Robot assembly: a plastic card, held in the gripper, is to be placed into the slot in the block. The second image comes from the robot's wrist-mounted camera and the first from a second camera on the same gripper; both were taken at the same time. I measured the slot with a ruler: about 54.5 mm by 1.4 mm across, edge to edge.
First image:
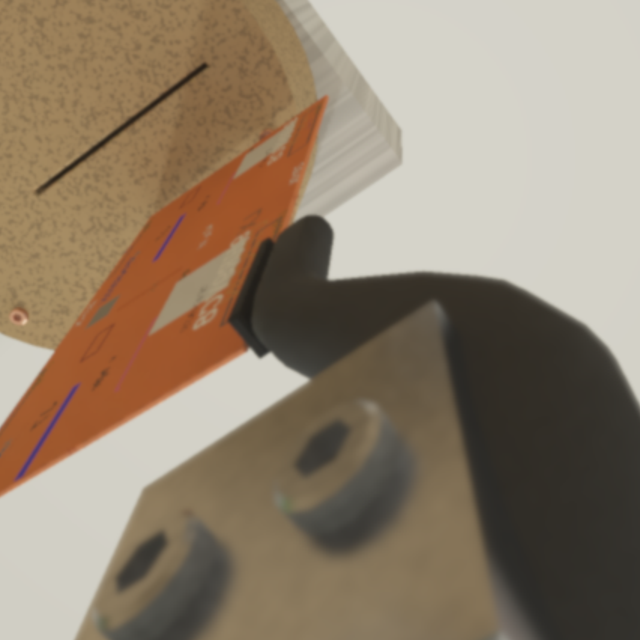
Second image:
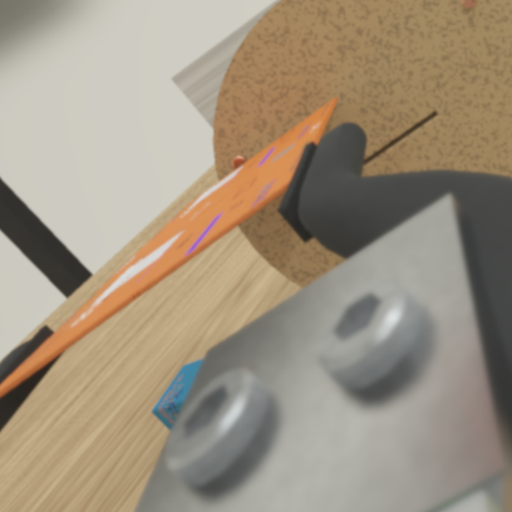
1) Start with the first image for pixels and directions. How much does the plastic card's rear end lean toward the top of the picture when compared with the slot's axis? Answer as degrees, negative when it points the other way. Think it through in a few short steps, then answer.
Tip at (236, 159)
50 mm back along its center line: (167, 280)
If it were straight, that would be at (167, 244)
The difference has a component of 37.0 px toward the bottom of the picture
At about 5.64 px/mm, that's 37.0 / 5.64 = 6.6 mm
Its rear end leans asin(6.6 / 50) = 8° that way, so its tip points toward the top of the picture
Answer: -8

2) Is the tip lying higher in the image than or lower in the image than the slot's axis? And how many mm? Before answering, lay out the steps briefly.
Tip at (236, 159), slot at (118, 130)
Gap along the axis ≈ 3.6 mm
Pushed straight in, it lands at (239, 155)
Its miss has a component of 23.3 px toward the bottom of the picture
Scale that way ≈ 4.09 px/mm
Offset = 23.3 / 4.09 = 5.7 mm
Answer: 5.7 mm lower

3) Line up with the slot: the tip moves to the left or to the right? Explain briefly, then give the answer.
Tip at (236, 159), slot at (118, 130)
Gap along the axis ≈ 3.6 mm
Pushed straight in, it lands at (239, 155)
Its miss has a component of 119.5 px to the right
Scale that way ≈ 4.16 px/mm
Offset = 119.5 / 4.16 = 28.7 mm
Answer: Left

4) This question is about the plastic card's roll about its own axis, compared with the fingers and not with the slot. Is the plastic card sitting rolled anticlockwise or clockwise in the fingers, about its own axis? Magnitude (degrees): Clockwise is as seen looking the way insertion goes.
1° anticlockwise
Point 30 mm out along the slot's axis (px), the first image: (57, 167)
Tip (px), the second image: (261, 152)
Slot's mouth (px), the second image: (361, 165)
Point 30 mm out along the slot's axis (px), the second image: (358, 210)
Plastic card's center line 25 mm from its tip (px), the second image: (241, 175)
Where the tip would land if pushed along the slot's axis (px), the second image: (264, 148)

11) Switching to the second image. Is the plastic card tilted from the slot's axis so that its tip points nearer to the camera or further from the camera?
Further

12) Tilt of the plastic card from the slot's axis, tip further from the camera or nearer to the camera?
Further
